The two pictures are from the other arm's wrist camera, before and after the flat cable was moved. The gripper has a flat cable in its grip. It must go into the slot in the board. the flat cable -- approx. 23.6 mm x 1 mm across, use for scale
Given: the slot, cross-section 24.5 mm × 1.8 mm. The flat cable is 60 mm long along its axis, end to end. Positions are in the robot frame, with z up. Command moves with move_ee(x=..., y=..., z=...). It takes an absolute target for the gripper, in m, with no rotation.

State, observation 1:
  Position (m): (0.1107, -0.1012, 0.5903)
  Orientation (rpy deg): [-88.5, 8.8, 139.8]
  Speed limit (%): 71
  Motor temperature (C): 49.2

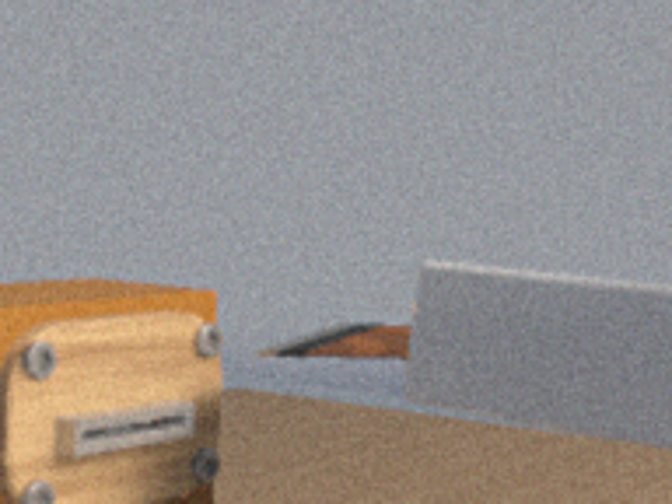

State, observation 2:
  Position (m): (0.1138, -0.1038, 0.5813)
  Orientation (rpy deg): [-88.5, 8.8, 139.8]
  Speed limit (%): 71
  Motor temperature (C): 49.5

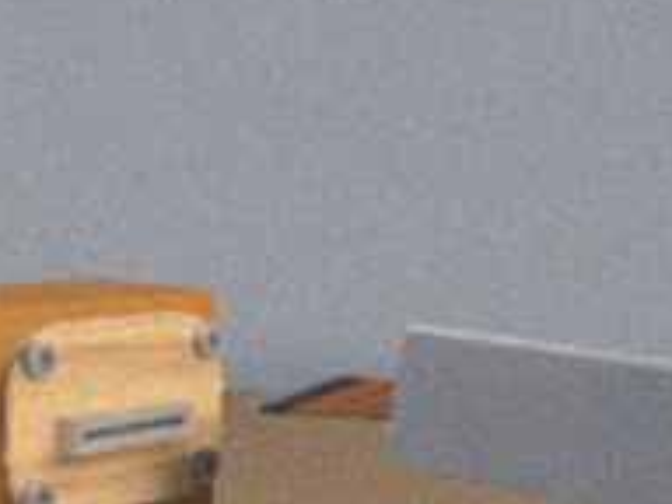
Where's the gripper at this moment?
(0.1138, -0.1038, 0.5813)
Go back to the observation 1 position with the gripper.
move_ee(x=0.1107, y=-0.1012, z=0.5903)
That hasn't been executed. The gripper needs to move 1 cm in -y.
move_ee(x=0.1138, y=-0.1138, z=0.5813)
